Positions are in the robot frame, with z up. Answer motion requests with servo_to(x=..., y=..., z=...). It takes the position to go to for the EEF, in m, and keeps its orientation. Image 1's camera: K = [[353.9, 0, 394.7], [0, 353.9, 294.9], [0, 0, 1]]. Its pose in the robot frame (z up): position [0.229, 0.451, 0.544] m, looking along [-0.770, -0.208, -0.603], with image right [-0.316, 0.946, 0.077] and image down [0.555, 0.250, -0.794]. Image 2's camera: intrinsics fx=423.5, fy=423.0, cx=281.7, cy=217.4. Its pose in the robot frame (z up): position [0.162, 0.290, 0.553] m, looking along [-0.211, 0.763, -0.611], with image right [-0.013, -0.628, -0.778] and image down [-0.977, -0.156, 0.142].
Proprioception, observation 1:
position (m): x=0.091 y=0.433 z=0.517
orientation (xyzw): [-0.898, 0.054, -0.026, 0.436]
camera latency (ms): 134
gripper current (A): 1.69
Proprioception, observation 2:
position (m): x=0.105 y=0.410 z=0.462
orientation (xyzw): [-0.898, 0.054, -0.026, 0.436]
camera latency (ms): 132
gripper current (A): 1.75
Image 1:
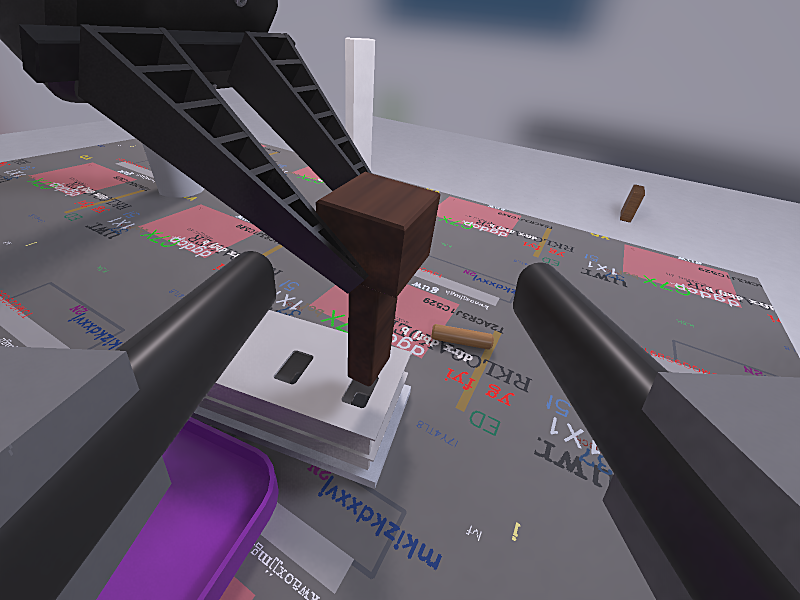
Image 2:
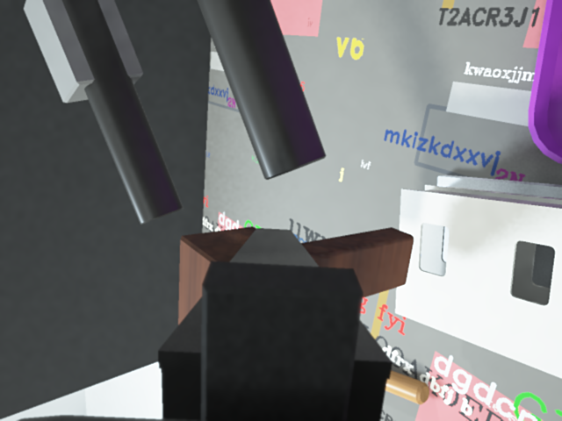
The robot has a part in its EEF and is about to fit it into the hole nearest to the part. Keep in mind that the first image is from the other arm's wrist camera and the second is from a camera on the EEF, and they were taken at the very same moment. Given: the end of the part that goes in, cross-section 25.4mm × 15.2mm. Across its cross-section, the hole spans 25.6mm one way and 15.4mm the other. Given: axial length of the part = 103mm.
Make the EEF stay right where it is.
servo_to(x=0.105, y=0.410, z=0.462)
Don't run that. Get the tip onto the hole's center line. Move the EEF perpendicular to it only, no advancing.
servo_to(x=0.105, y=0.405, z=0.462)
